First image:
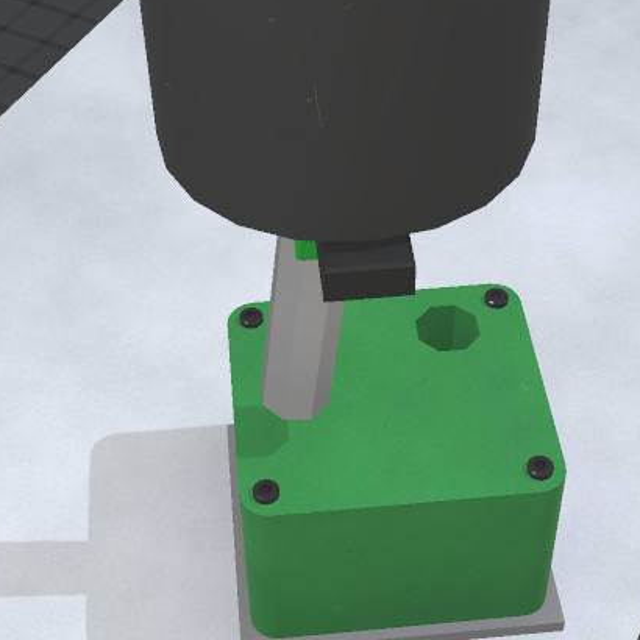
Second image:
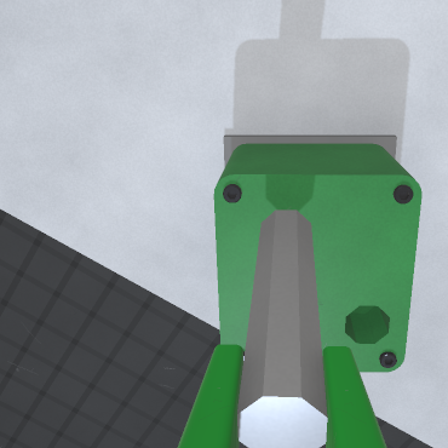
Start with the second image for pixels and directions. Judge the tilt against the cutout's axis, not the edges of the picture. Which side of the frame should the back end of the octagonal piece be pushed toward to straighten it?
Right

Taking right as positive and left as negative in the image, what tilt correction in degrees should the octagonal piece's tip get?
-2°

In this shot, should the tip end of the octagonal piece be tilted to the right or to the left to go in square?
It should be tilted to the left.

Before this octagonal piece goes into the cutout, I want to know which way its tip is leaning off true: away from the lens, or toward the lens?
Toward the lens

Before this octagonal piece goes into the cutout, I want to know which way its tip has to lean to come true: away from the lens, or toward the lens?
Away from the lens

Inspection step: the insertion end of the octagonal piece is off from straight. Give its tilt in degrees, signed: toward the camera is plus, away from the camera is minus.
6°

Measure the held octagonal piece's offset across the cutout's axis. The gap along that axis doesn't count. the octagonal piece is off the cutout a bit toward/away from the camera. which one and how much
toward, 41 mm

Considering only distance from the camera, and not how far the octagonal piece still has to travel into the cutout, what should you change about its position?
Move it farther from the camera

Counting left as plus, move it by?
-18 mm
